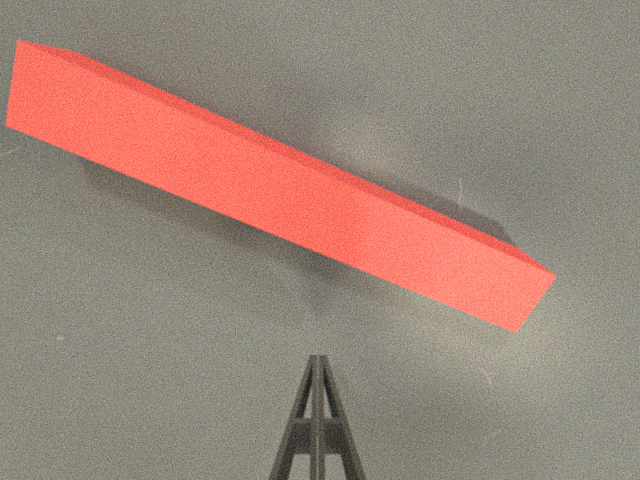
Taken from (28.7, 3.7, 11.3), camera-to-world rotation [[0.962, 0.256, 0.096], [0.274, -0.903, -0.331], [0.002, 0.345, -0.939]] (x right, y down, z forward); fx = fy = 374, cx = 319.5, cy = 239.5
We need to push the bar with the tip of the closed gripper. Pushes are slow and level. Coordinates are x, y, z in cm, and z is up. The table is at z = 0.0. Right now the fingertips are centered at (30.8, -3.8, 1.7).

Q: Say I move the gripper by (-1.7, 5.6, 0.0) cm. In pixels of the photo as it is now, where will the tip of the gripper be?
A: (313, 181)

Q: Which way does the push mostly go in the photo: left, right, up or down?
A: up

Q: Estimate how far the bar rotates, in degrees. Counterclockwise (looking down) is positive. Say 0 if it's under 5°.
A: 12
